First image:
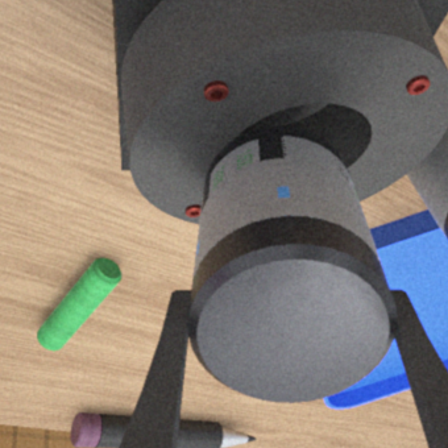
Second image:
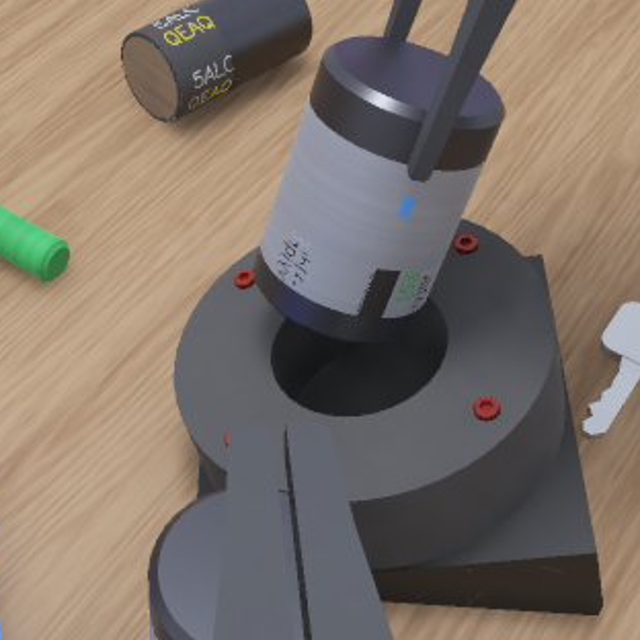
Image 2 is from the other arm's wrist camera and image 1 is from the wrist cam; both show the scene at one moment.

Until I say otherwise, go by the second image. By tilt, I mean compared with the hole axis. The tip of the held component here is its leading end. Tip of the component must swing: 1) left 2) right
2
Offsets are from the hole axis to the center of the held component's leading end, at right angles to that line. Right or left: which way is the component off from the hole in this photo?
It's off to the left.
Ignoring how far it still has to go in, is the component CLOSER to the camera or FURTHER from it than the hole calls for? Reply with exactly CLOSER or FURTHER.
FURTHER
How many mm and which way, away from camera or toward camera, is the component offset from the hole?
8.4 mm away from the camera.
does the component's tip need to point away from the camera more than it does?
yes
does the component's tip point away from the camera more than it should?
no
